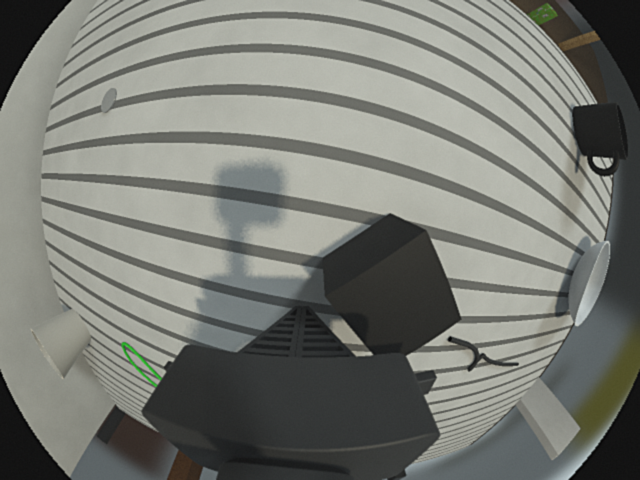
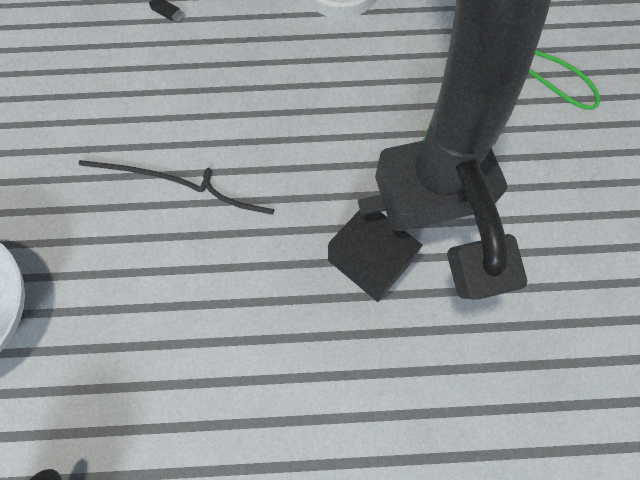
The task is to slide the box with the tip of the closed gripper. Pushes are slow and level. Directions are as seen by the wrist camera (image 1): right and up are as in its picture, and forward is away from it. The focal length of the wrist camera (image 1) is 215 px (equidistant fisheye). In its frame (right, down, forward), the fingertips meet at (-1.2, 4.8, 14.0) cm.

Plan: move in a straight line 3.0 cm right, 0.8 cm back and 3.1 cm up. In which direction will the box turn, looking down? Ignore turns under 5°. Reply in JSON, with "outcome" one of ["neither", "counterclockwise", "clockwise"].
{"outcome": "clockwise"}
